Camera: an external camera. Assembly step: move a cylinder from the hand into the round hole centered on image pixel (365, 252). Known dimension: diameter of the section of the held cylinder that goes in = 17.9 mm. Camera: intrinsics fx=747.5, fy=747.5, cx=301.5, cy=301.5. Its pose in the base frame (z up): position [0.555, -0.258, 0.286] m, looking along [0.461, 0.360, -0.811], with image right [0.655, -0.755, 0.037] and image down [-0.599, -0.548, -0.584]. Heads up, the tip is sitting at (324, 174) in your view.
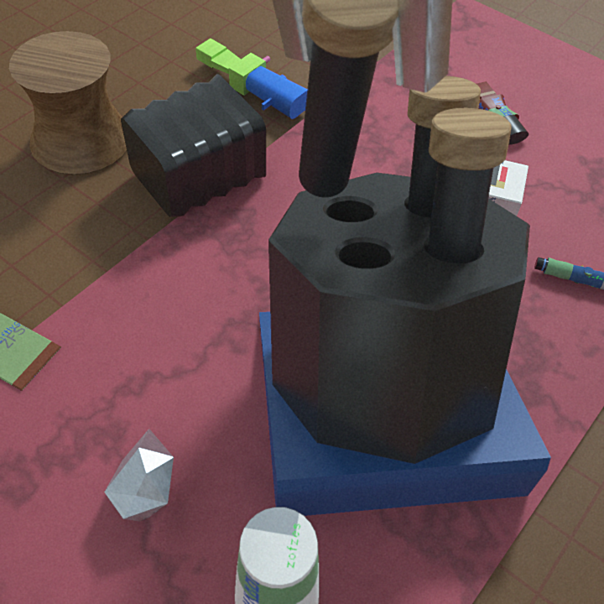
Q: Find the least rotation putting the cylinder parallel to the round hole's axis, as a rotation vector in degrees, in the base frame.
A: [-25, 24, 0]

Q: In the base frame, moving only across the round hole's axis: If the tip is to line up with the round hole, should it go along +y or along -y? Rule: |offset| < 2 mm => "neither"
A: -y

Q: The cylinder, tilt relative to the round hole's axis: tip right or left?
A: left

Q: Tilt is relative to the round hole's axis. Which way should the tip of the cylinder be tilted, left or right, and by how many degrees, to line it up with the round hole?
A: Right, 5 degrees

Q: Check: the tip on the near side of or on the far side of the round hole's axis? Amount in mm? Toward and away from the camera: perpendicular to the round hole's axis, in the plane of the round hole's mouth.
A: 17.7 mm to the far side

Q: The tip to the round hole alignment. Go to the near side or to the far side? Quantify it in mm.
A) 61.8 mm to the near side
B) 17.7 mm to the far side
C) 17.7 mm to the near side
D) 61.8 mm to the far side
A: C

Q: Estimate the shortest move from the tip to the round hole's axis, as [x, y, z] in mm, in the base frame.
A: [-4.3, -22.0, 6.4]

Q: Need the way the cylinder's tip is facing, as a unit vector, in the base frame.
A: [0.19, 0.19, -0.96]

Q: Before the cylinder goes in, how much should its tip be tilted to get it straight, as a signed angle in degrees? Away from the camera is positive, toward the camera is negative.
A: -34°

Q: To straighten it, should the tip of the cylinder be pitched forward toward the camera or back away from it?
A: The tip should be pitched forward toward the camera.

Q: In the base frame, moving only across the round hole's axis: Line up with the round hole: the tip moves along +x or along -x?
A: -x

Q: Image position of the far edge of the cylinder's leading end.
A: (326, 152)

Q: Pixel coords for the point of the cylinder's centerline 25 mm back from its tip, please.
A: (330, 135)

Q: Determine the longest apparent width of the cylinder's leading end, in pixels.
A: 51

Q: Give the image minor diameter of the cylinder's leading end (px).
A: 45

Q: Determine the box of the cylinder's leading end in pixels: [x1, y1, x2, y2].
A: [298, 152, 349, 197]

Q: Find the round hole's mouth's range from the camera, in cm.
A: 25.9 cm

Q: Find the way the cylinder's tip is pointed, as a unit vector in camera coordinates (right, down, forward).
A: [-0.06, 0.34, 0.94]

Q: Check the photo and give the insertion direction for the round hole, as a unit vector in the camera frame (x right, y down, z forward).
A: [0.00, 0.81, 0.58]

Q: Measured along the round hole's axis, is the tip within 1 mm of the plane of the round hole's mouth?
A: no

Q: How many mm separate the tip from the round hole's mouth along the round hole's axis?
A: 20.3 mm

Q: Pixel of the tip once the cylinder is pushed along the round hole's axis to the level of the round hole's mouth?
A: (322, 225)

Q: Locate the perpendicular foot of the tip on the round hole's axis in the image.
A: (368, 200)

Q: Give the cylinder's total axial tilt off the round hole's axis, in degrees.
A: 34
